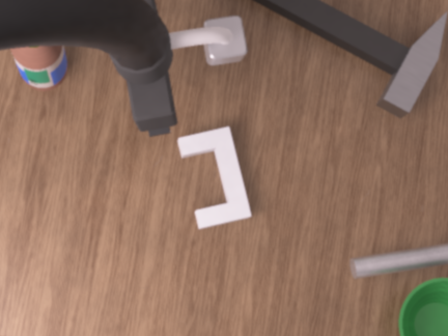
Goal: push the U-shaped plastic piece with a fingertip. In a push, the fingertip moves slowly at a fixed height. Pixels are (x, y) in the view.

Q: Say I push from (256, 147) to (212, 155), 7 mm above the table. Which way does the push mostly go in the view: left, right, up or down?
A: left

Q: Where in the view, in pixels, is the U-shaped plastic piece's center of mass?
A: (219, 176)

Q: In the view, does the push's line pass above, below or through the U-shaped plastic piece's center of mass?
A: Above it

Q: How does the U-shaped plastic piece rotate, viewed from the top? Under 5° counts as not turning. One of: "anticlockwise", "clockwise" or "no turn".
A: anticlockwise
